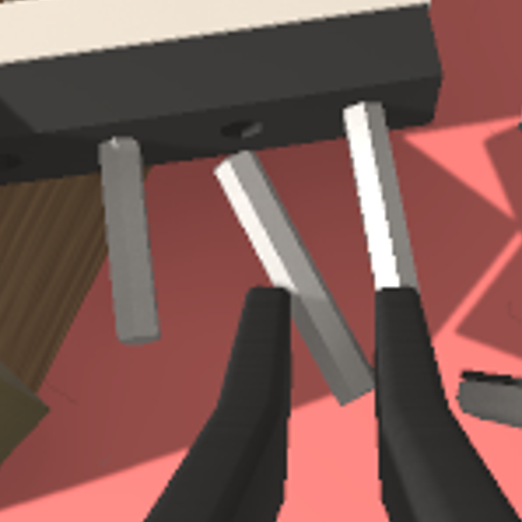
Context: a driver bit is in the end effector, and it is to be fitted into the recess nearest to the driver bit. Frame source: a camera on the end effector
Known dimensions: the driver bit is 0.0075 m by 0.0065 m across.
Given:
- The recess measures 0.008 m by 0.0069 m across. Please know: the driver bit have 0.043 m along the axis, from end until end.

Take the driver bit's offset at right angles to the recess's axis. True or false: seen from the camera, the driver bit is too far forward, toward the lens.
True
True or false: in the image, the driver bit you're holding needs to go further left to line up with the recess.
False
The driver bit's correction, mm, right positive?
1.8 mm
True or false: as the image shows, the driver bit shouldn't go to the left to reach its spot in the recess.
True
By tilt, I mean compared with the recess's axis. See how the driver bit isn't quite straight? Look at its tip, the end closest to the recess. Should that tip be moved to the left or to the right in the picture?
Right
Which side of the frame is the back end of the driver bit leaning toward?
Right
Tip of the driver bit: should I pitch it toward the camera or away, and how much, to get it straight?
Away, 7°
